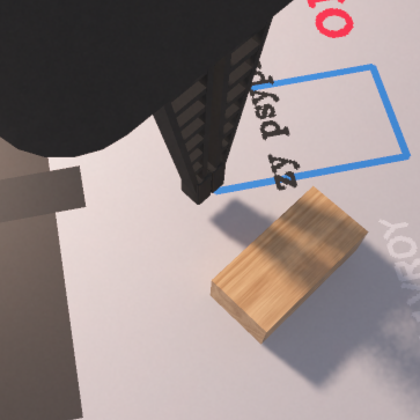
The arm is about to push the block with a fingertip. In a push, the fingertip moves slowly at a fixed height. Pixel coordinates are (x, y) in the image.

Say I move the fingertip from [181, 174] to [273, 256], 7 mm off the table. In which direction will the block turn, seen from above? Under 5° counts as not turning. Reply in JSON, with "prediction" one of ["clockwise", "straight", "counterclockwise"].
{"prediction": "straight"}
